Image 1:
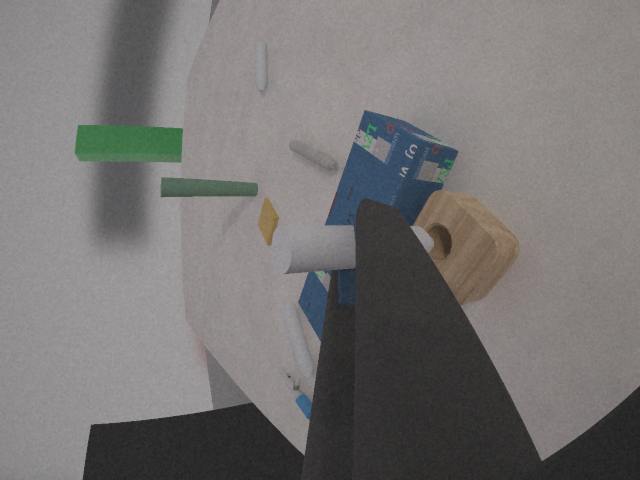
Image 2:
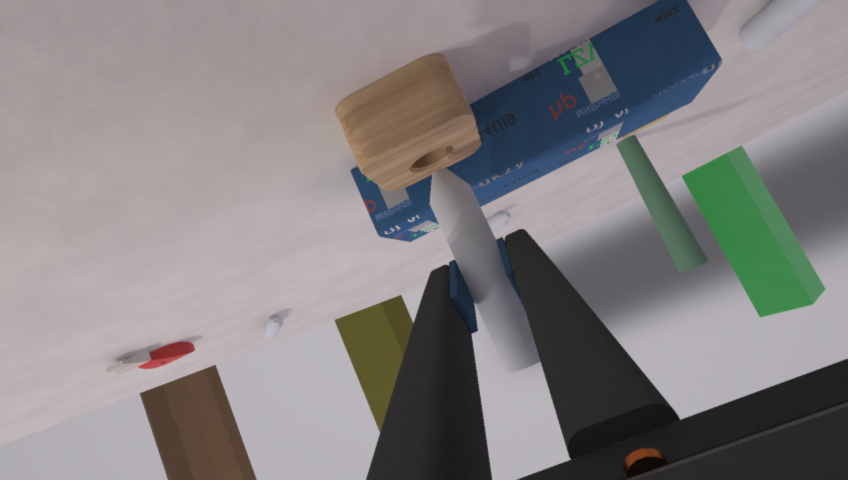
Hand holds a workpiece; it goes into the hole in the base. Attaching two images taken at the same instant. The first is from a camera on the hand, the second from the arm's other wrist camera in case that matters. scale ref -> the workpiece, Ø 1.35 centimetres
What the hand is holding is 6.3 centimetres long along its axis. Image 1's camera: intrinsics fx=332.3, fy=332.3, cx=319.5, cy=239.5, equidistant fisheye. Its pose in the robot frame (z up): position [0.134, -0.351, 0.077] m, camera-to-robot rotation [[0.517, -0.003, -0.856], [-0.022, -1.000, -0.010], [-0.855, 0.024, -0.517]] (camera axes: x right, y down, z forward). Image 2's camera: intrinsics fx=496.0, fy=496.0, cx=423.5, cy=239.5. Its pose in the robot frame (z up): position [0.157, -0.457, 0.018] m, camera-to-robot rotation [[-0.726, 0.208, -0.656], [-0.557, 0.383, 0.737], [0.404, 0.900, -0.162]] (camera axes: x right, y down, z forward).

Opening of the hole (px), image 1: [436, 243]

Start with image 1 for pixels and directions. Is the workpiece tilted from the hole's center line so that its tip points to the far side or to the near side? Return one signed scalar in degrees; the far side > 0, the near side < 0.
0.0
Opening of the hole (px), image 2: [433, 159]
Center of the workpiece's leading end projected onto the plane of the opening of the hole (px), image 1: [436, 243]
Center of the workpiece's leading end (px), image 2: [439, 171]
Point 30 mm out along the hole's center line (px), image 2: [474, 247]
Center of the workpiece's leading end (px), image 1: [429, 243]

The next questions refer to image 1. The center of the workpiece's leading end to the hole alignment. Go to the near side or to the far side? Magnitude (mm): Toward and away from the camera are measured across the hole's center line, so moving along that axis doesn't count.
0 mm
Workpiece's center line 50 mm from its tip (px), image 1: [319, 248]
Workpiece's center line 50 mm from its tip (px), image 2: [509, 322]
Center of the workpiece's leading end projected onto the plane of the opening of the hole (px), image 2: [433, 159]

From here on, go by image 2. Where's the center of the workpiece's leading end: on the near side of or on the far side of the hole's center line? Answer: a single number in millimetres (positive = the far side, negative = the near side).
0
